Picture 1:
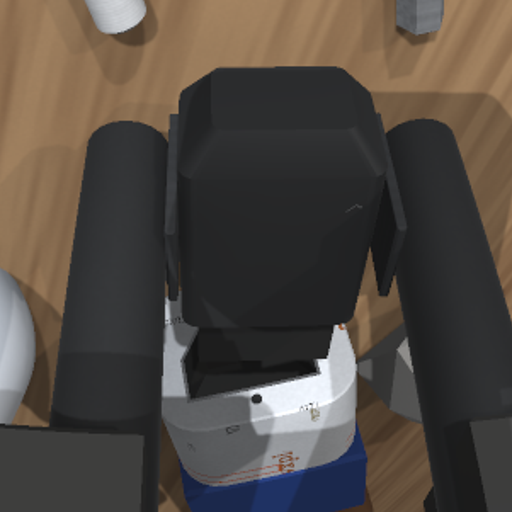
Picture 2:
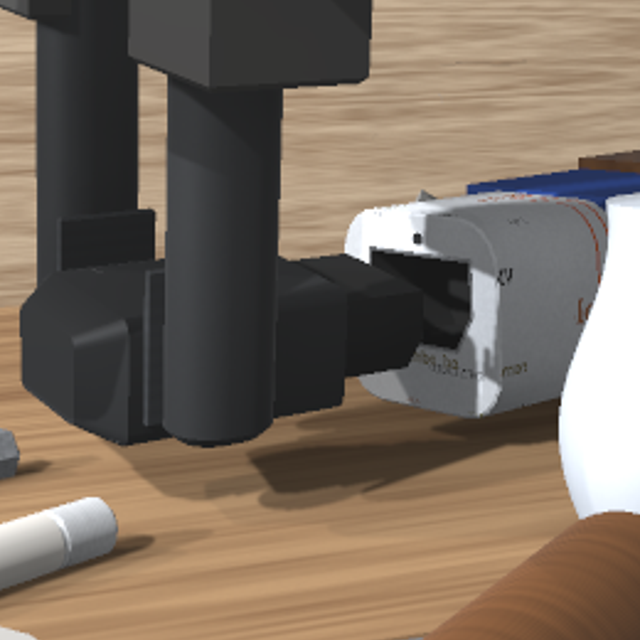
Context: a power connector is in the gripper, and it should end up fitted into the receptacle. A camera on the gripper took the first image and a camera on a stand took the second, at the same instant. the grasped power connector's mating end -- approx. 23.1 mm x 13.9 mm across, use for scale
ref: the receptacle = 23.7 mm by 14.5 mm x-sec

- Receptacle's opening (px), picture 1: [246, 354]
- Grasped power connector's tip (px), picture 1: [261, 329]
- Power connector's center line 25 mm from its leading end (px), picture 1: [269, 246]
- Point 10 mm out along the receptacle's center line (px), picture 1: [241, 326]
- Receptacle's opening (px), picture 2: [420, 300]
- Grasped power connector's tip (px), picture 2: [383, 312]
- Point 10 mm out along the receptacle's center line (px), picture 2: [373, 309]
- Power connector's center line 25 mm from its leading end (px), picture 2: [246, 333]
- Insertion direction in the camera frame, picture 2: [0.69, -0.13, 0.71]
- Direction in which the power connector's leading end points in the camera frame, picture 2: [0.79, -0.11, 0.61]
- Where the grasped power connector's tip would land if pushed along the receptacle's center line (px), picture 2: [406, 307]
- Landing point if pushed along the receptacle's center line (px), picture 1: [263, 343]

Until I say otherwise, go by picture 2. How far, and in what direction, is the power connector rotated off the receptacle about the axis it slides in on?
9 degrees clockwise

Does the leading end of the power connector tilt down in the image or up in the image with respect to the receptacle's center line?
Down

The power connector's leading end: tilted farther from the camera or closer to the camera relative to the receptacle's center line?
Closer

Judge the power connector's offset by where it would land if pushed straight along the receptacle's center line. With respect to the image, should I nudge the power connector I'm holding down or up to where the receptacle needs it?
up

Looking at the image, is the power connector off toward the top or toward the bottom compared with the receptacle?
It's off toward the bottom of the image.

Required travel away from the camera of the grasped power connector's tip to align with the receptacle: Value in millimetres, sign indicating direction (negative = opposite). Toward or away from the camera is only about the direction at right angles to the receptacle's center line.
-3.9

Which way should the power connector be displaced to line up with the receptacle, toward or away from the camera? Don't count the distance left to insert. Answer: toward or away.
toward

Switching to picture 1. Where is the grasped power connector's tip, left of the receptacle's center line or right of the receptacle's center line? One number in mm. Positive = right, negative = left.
3.5
